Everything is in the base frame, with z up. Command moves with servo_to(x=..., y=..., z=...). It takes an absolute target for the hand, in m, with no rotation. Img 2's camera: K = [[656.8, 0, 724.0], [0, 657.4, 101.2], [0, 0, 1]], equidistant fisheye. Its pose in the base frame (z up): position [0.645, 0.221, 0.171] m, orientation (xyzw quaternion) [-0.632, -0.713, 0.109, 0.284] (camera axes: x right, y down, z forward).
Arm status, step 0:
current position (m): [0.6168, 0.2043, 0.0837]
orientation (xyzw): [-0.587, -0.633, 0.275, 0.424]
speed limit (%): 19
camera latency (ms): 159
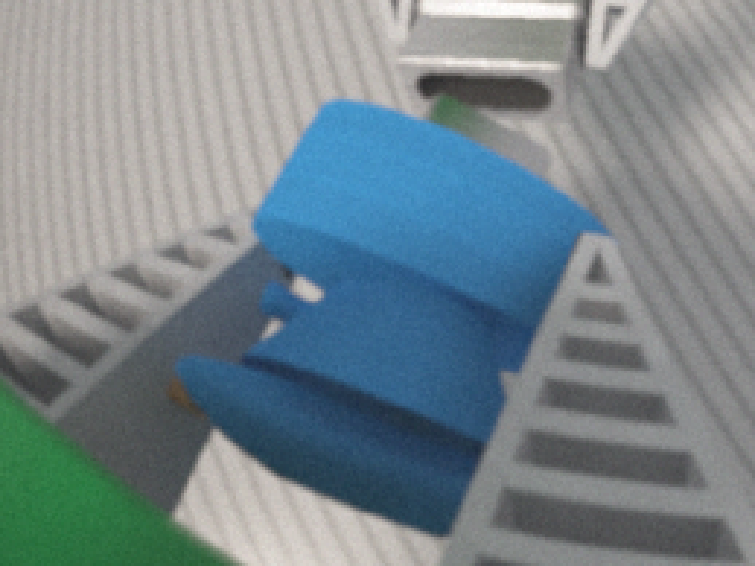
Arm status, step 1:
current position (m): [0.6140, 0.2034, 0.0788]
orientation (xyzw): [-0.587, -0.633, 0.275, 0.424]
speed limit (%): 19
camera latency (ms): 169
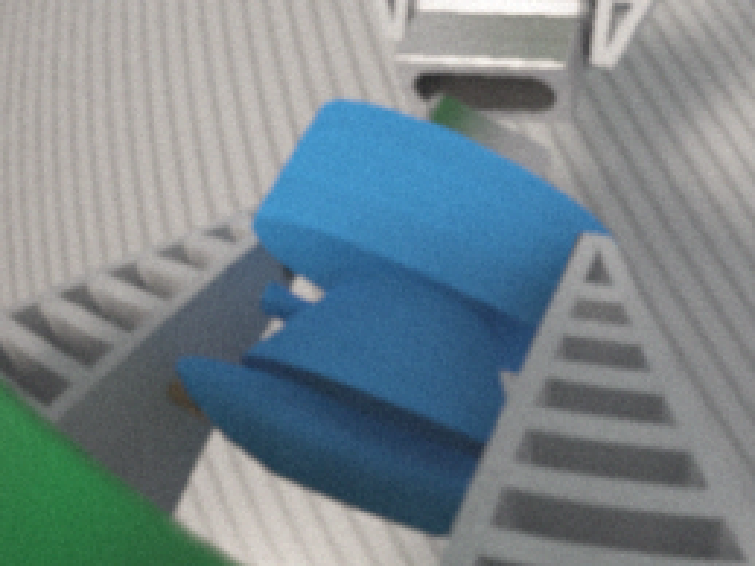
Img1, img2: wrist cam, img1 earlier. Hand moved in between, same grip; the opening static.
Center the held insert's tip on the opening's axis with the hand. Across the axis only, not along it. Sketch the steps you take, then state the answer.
Now at [0.6140, 0.2034, 0.0788]
Move by [0.0002, -0.0036, -0.0008]
x: 0.6140 + 0.0002 = 0.6142
y: 0.2034 - 0.0036 = 0.1998
z: 0.0788 - 0.0008 = 0.0780
Answer: servo_to(x=0.6142, y=0.1998, z=0.0780)

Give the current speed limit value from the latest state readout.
19%
